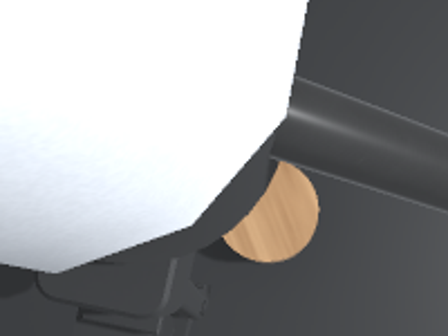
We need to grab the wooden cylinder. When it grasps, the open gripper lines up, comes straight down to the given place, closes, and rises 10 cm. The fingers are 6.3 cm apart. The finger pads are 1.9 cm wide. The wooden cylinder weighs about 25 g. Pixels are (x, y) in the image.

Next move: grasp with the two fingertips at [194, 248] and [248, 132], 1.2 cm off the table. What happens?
It slips out as the fingers close.
